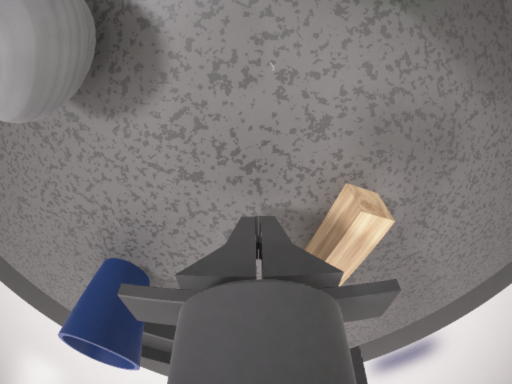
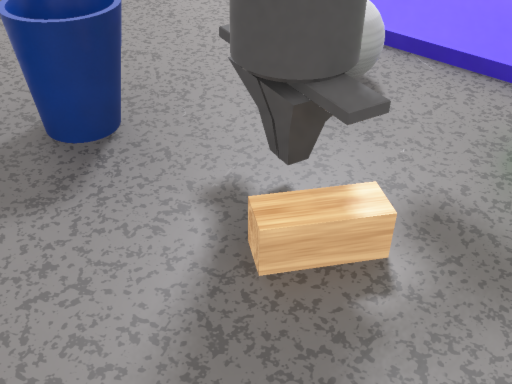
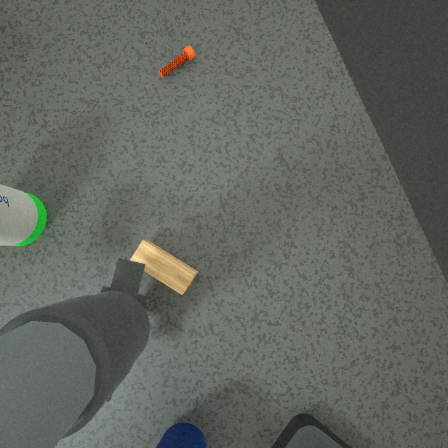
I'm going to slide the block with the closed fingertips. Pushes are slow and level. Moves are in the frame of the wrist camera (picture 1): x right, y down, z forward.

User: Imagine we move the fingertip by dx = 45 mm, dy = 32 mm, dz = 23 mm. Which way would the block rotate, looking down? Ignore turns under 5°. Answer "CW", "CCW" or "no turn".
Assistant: CCW

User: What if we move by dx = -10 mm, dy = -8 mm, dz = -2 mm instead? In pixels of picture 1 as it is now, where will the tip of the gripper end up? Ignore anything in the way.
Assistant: [238, 209]

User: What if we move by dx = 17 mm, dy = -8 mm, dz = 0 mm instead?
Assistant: [290, 208]
